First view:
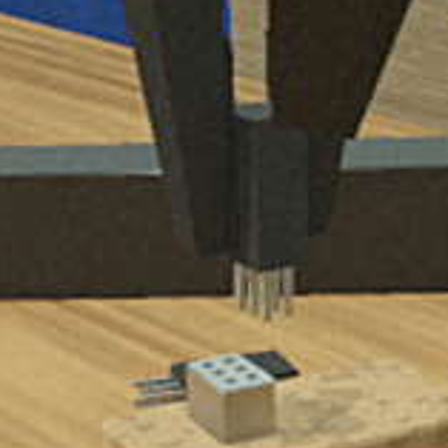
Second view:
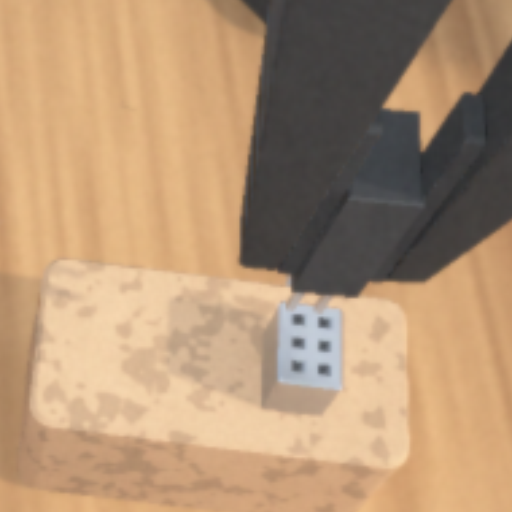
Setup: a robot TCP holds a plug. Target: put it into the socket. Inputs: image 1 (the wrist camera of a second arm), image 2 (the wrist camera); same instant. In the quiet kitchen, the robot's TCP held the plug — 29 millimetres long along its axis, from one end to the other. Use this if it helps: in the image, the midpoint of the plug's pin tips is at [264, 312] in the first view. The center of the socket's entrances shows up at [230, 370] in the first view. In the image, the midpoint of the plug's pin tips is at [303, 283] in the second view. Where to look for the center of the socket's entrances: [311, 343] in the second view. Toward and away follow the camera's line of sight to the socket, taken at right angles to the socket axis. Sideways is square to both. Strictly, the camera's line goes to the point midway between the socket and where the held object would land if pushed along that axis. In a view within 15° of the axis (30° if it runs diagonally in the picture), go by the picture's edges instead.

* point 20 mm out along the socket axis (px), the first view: [229, 238]
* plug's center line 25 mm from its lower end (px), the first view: [259, 139]
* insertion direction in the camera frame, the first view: [0.04, 0.91, 0.41]
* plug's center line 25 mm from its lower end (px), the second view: [372, 174]
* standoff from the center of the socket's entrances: 9.2 mm
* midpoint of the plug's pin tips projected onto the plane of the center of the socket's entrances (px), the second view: [283, 318]
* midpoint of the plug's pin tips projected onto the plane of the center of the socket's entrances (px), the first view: [264, 372]
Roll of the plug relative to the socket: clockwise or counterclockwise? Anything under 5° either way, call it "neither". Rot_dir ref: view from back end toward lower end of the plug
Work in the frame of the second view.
neither
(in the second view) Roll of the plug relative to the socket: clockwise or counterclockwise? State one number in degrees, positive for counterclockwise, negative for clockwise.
2
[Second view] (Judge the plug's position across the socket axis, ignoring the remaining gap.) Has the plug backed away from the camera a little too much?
Yes
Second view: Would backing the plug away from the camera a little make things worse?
Yes
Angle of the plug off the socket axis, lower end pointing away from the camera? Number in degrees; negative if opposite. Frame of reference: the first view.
-3
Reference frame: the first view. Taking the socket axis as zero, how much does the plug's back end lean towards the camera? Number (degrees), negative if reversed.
-3
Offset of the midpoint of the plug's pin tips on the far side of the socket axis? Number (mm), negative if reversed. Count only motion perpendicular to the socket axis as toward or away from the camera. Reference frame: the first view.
-1.0
